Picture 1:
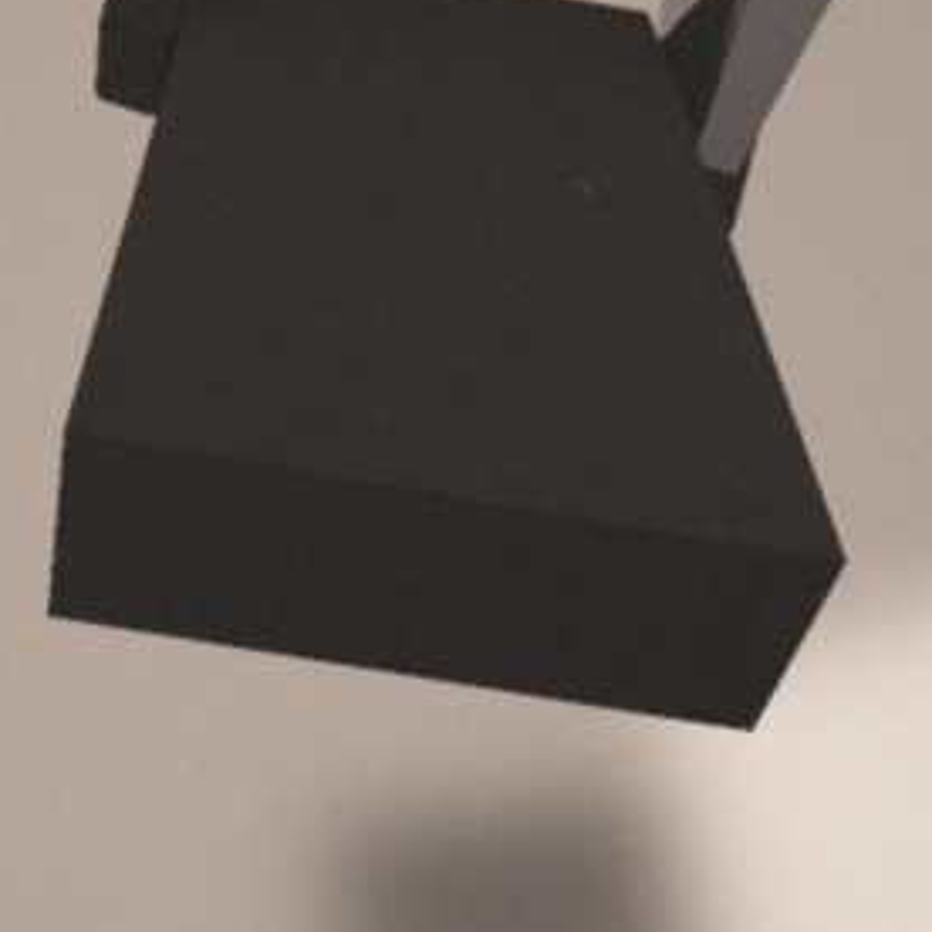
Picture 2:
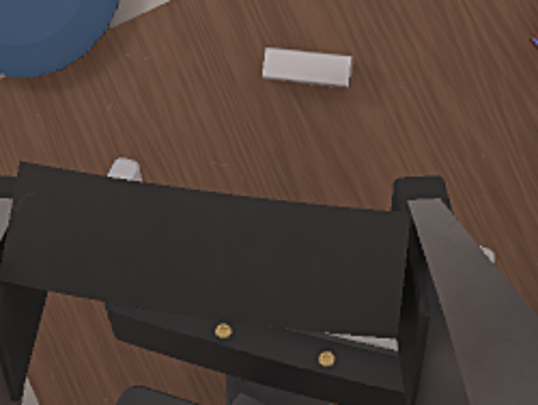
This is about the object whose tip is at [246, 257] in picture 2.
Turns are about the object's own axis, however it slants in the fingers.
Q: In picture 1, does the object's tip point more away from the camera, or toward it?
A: toward
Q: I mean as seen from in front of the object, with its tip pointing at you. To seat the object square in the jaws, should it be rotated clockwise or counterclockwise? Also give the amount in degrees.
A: 7.8° clockwise
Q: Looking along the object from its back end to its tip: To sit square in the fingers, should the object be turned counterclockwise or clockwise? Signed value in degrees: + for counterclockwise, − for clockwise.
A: 7.8
